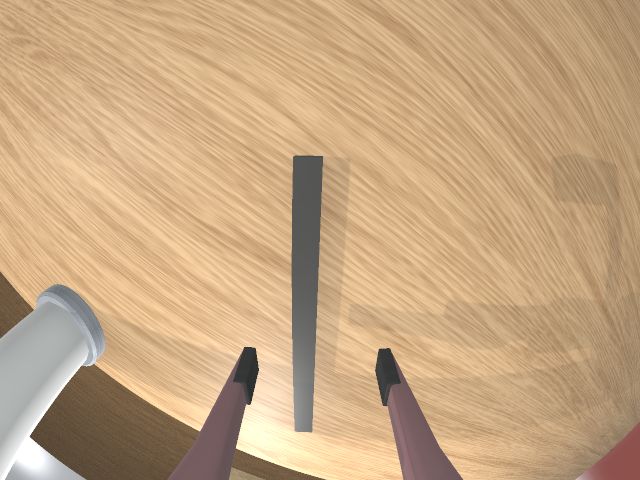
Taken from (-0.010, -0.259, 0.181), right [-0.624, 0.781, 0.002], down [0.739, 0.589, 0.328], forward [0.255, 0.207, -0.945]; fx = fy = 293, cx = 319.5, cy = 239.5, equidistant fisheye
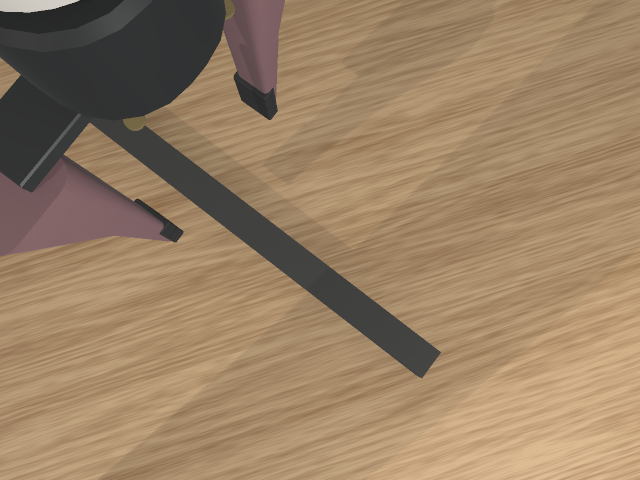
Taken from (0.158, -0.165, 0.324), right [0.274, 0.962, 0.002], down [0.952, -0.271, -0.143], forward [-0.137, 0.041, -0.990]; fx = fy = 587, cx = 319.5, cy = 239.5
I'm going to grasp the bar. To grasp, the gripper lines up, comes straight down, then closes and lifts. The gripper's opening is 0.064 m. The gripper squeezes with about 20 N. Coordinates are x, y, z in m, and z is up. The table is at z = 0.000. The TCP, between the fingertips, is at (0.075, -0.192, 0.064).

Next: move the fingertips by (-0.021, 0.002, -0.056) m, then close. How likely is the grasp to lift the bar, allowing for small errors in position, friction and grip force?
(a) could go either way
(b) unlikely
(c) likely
a

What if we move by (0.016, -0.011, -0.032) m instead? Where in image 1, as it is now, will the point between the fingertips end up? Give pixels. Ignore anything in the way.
(287, 333)

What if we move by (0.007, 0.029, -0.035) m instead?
(344, 351)

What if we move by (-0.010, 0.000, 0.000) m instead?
(328, 350)

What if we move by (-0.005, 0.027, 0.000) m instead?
(360, 376)

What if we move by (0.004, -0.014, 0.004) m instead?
(290, 359)

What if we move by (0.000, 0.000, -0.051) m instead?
(317, 309)

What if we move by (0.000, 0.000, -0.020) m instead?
(317, 338)
